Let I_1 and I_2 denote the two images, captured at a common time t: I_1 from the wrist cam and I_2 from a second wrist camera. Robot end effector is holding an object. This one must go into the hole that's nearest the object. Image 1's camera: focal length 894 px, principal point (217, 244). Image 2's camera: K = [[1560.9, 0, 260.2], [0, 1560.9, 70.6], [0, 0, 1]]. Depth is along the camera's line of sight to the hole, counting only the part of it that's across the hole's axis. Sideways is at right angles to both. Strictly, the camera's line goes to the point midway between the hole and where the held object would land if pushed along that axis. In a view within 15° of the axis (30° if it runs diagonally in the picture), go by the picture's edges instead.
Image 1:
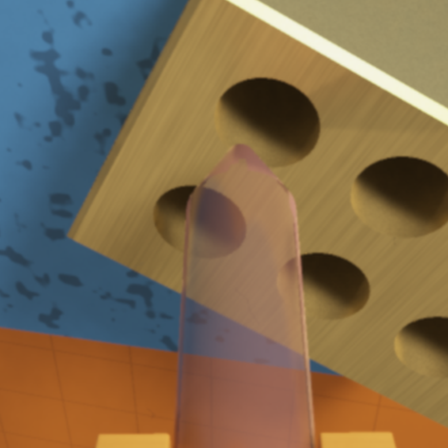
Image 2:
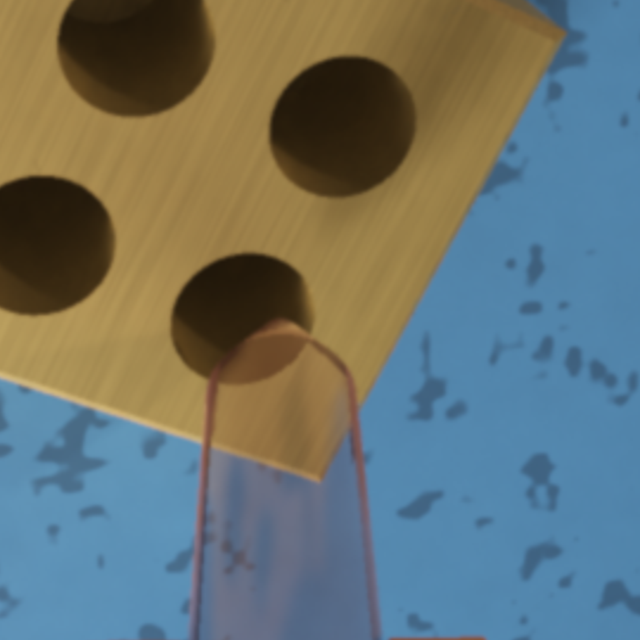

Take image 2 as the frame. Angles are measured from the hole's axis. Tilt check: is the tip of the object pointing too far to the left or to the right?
right
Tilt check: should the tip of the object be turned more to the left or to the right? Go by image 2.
left
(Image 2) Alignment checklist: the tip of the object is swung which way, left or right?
right
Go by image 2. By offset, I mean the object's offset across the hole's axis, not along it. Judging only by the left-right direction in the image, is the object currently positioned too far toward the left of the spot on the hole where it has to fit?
No
